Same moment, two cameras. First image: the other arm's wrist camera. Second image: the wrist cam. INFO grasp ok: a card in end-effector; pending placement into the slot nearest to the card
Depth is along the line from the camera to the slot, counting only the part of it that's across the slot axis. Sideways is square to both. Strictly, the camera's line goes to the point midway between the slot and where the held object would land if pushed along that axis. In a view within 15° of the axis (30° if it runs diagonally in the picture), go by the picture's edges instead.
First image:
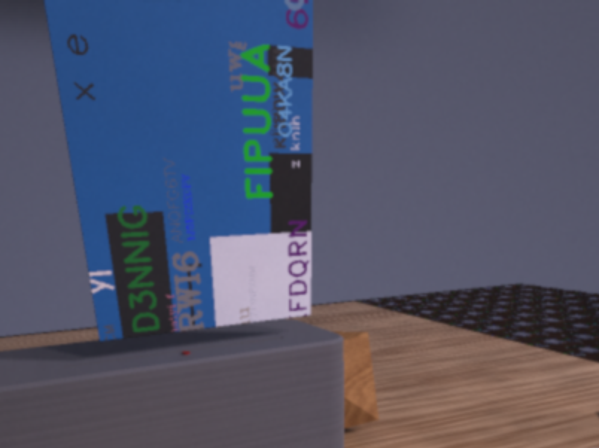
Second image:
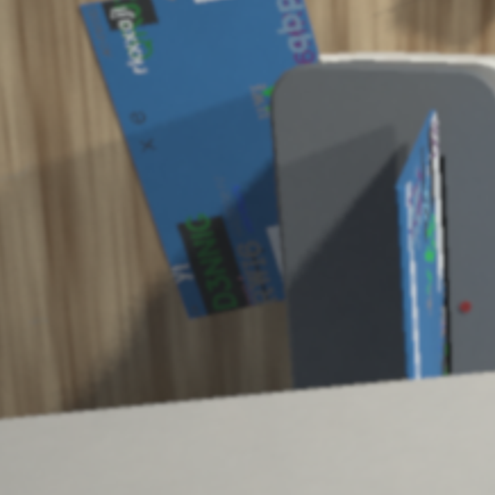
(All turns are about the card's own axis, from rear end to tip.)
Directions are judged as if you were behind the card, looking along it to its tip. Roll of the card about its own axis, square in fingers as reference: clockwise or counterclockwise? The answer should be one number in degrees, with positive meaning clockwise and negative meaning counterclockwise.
5.7

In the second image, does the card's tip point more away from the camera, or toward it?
Away

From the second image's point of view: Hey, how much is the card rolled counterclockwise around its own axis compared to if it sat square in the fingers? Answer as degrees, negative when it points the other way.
-5.7
